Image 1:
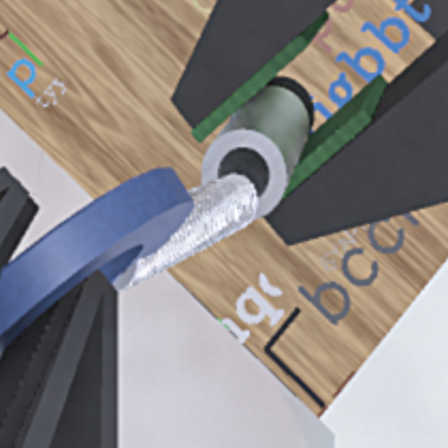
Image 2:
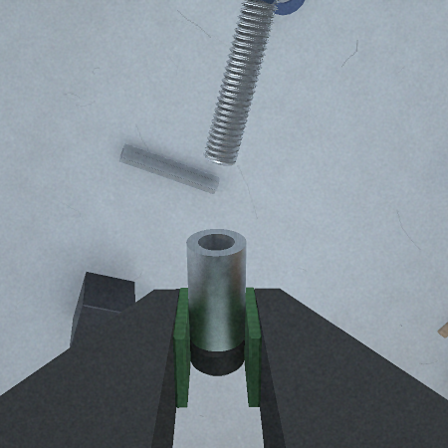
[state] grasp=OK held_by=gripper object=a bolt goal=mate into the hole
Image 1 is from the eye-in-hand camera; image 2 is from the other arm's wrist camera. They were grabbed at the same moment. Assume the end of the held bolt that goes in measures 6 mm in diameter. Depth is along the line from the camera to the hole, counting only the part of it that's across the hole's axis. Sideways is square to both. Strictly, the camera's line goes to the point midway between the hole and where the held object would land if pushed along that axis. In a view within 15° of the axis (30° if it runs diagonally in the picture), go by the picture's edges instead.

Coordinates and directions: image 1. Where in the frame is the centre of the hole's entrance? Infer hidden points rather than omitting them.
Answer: (243, 174)

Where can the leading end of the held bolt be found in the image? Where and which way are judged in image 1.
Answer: (235, 201)

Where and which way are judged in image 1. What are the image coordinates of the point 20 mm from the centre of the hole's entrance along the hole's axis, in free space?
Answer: (208, 236)

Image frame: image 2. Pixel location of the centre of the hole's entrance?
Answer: (216, 241)

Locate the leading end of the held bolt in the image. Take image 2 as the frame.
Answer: (219, 159)

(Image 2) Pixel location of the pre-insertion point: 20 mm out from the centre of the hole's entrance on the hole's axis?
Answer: (215, 141)

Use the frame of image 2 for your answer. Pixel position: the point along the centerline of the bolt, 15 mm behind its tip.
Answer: (241, 72)

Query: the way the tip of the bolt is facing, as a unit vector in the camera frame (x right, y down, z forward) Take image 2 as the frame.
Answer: [-0.24, 0.86, 0.44]

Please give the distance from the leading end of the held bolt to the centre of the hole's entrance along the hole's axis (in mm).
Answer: 18.0

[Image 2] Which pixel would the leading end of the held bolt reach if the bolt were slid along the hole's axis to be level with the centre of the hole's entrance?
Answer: (219, 252)

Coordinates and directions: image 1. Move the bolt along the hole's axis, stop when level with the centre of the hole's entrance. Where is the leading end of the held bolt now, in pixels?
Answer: (263, 150)

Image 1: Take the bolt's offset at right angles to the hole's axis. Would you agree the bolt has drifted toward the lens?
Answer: Yes

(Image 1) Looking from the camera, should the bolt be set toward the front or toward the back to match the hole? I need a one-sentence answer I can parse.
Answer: It should be set toward the back.

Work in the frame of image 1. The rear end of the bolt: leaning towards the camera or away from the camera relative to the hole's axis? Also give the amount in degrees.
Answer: 4 degrees towards

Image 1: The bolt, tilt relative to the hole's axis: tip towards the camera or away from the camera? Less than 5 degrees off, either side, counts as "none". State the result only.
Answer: none

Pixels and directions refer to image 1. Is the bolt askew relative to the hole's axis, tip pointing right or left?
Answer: right

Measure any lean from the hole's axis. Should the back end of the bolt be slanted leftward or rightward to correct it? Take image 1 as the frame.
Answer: It should be slanted rightward.
